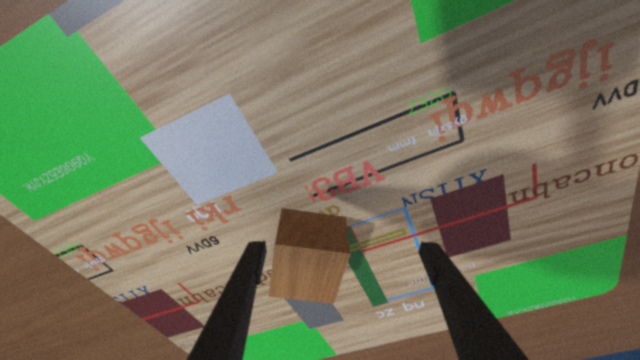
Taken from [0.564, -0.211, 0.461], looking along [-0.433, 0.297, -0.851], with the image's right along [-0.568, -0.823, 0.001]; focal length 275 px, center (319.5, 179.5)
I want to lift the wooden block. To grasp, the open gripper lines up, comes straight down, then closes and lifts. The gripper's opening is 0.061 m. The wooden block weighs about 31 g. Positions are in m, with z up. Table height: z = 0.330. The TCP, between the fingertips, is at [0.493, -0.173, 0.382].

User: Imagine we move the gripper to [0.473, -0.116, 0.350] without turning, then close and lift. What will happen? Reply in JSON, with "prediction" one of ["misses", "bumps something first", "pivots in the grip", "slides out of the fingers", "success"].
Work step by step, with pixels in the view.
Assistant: Open fingertips: [223, 266] and [327, 266]
Their height above the table: 0.020 m
Way in: a finger hits the wooden block at [329, 276].
Answer: {"prediction": "bumps something first"}

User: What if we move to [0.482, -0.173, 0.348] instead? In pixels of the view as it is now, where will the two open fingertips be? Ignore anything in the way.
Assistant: [290, 210] and [407, 211]

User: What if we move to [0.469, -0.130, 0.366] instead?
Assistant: [239, 283] and [353, 283]

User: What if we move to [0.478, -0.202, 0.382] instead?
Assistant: [348, 237] and [504, 238]
